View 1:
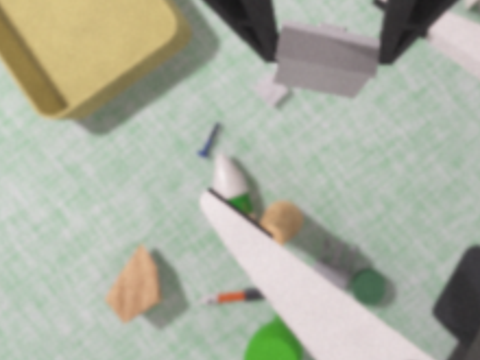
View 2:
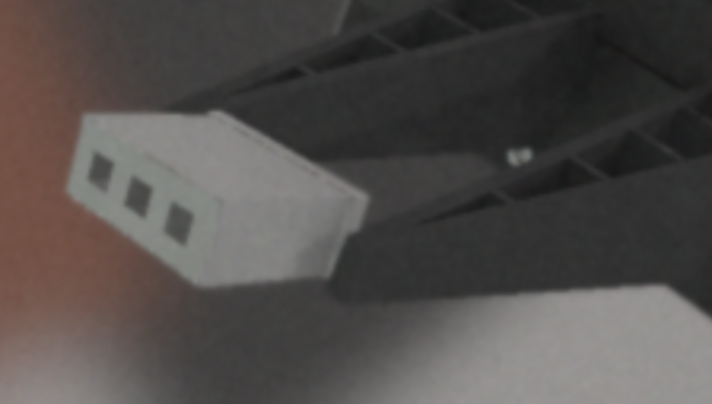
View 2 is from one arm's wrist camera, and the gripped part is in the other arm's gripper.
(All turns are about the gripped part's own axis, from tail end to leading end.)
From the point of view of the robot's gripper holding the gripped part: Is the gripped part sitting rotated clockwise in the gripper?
yes
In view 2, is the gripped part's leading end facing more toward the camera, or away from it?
toward
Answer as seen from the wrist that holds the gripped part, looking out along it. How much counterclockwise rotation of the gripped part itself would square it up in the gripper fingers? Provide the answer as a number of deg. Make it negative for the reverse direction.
7
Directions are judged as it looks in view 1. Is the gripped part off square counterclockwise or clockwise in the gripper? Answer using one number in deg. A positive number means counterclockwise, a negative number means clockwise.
-7
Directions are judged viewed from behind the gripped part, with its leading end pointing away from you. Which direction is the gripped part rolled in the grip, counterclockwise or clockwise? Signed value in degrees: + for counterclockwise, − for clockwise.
-7
